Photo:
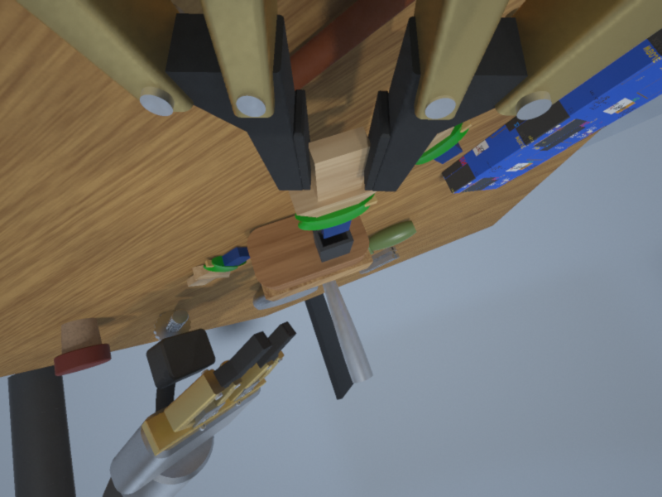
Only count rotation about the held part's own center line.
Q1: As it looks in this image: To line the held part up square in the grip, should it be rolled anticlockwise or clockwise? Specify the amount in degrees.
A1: 20 degrees clockwise

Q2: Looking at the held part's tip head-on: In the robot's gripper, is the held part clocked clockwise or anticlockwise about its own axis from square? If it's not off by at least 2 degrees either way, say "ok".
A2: clockwise
